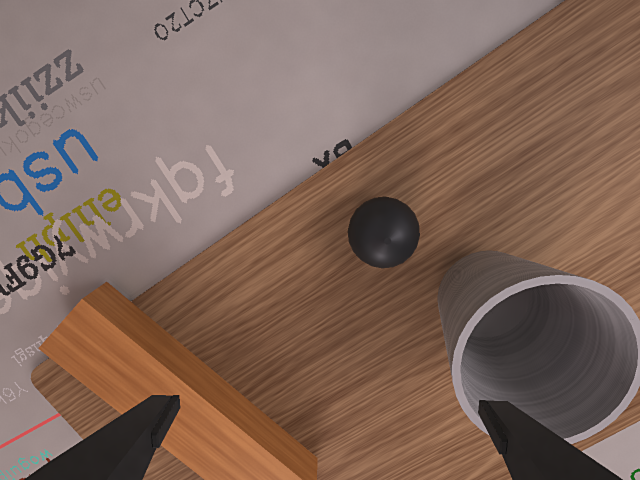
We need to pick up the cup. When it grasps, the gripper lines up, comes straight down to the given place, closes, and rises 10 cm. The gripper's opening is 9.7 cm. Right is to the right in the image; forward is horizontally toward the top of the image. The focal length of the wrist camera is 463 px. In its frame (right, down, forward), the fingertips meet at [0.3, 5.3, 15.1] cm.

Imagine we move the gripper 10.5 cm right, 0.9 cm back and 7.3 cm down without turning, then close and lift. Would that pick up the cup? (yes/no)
no

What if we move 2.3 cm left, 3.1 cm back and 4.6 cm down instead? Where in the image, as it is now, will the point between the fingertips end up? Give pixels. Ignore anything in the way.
[275, 404]

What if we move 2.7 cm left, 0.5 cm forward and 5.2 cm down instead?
[266, 323]
